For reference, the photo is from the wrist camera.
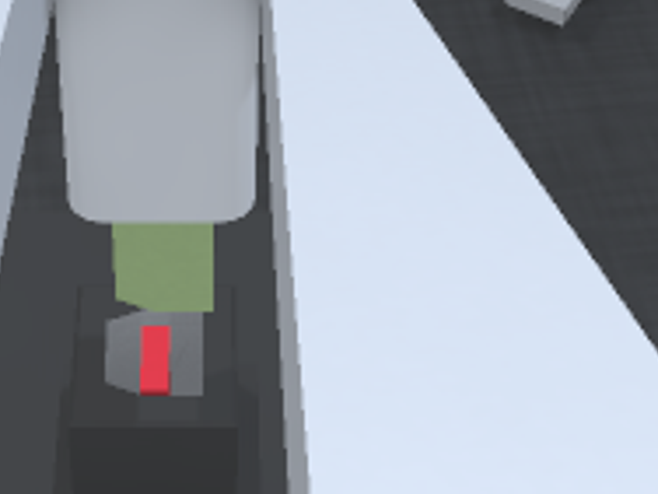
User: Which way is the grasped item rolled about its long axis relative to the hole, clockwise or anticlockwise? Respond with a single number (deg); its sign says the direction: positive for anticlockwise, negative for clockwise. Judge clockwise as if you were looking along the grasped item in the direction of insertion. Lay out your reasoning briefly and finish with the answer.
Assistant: Across its tip, its midline runs from (117, 271) to (214, 271)
Matched to the hole, that would run from (117, 271) to (214, 271)
So it's rolled about 0°
So: 0
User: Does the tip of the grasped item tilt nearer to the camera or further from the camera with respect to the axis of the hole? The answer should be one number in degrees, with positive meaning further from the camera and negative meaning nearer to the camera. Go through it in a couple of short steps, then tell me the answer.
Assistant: If it were straight, the grasped item would be seen about 40° from end-on
It's seen about 40° from end-on
Its top leans 40 - 40 = 0°
So: 0
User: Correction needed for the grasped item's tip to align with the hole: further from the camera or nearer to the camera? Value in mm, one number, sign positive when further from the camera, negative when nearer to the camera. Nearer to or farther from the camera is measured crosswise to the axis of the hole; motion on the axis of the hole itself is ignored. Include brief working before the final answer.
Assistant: Tip at (165, 271), hole at (154, 351)
Gap along the axis ≈ 9.8 mm
Pushed straight in, it lands at (167, 352)
Its miss has a component of 2.1 px nearer to the camera
Scale that way ≈ 10.31 px/mm
Offset = 2.1 / 10.31 = 0.2 mm
So: 0.2
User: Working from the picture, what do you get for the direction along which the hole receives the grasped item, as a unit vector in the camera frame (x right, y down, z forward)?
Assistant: [0.00, 0.78, 0.63]
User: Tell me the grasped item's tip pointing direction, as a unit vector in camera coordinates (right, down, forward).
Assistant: [0.00, 0.78, 0.63]
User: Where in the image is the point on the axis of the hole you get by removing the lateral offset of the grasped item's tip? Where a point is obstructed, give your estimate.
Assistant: (152, 270)
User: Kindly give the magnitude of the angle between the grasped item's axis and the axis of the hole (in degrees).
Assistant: 0
